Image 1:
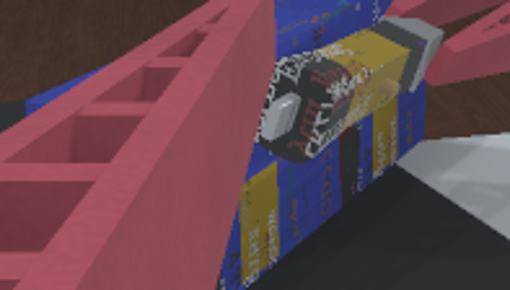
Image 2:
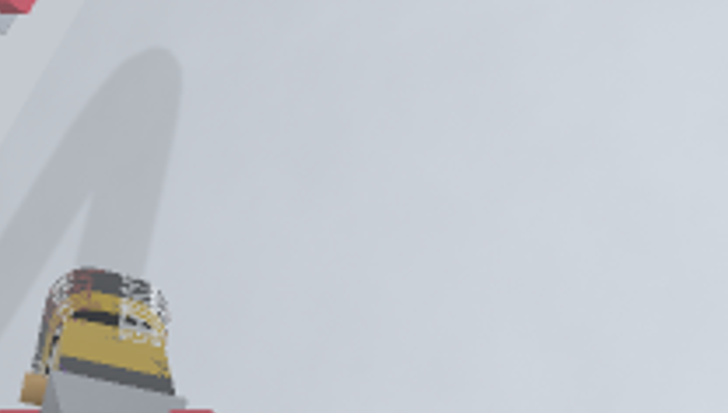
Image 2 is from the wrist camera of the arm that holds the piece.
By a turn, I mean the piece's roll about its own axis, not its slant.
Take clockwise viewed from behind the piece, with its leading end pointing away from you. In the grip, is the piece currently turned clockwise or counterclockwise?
Clockwise

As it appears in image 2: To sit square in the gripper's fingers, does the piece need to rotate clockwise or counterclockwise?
Counterclockwise

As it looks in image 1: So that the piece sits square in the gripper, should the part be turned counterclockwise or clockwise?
Clockwise
